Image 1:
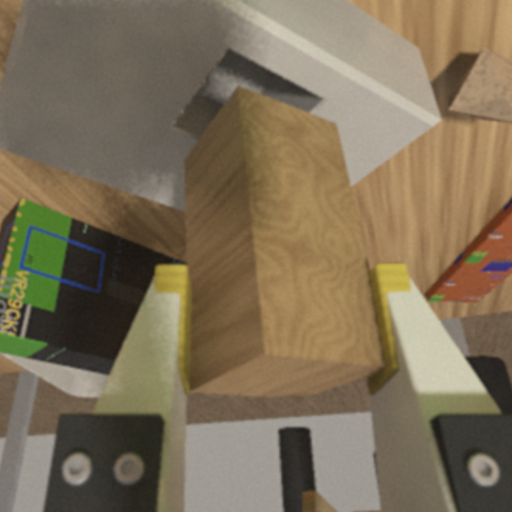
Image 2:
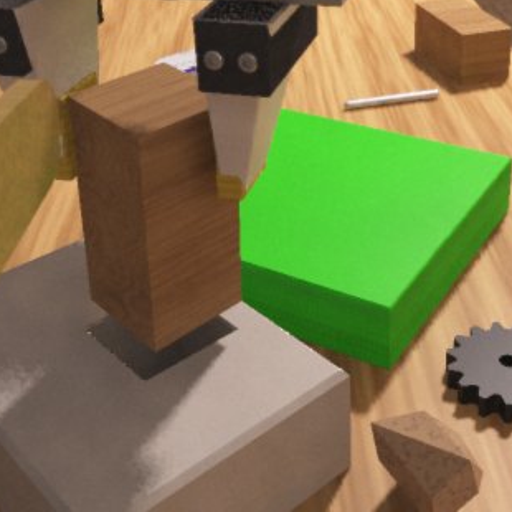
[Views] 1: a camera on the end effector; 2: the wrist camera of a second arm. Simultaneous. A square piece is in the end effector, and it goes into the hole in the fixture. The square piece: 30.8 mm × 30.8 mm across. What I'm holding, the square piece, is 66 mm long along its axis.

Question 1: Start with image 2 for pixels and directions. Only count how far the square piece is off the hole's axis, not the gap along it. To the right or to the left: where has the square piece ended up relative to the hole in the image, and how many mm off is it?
To the right, 2.7 mm

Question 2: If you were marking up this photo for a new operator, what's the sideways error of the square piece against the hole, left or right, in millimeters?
Right, 2.7 mm

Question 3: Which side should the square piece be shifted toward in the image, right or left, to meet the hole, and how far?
Left, 2.7 mm

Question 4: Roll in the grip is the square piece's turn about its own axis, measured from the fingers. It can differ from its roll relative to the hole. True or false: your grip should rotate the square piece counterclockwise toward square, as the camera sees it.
True

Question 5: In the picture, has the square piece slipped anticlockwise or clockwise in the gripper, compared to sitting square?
clockwise

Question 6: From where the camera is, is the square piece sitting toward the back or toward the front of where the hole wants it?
front

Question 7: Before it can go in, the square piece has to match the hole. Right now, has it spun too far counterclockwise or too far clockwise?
counterclockwise

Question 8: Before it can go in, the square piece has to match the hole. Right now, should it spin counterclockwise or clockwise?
clockwise

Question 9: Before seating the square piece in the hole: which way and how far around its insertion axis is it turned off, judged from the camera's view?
counterclockwise 3°

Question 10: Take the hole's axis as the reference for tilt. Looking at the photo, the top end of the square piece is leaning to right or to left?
right

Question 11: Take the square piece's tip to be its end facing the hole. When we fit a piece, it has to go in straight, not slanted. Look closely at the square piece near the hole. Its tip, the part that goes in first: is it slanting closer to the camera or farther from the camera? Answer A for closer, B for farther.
B
